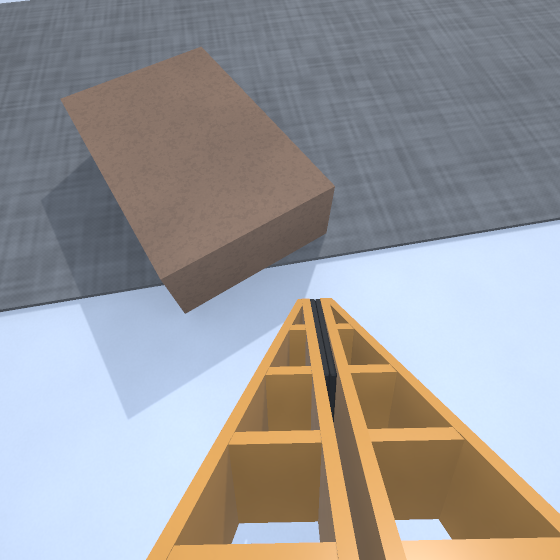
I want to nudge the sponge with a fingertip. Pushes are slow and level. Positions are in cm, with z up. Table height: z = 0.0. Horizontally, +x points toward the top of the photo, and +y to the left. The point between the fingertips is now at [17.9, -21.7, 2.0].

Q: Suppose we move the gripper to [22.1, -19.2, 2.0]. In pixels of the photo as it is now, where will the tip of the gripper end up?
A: [239, 215]

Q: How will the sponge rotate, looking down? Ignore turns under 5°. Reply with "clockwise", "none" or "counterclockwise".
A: none
